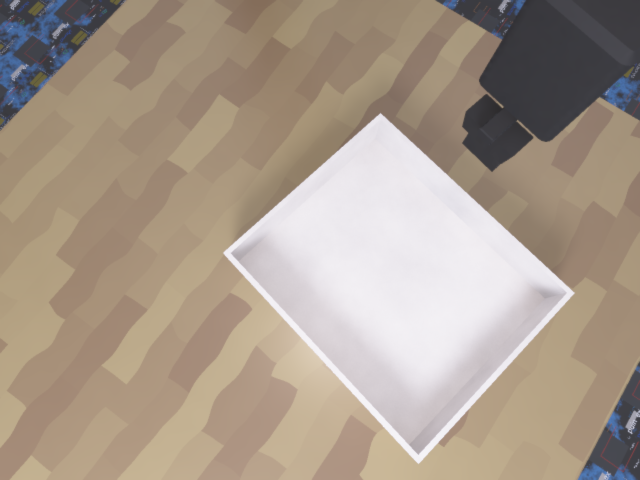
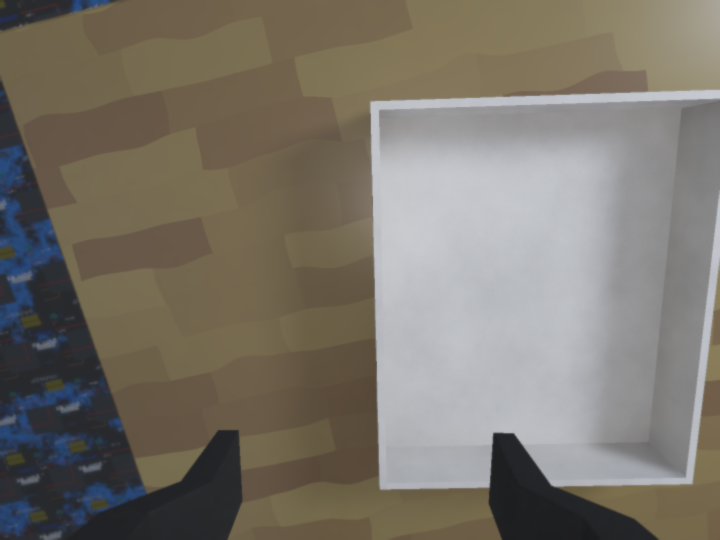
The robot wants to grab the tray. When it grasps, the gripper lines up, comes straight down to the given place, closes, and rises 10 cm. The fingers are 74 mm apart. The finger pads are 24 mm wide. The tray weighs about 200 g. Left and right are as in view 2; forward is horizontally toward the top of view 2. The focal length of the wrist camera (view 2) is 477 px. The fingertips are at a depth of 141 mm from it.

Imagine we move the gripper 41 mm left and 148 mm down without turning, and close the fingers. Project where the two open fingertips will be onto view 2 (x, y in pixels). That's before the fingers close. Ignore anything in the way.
(237, 317) and (360, 317)

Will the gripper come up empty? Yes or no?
Yes

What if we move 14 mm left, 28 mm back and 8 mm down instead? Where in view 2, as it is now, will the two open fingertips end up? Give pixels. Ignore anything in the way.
(209, 528) and (437, 531)

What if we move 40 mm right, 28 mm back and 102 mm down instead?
(370, 396) and (514, 397)
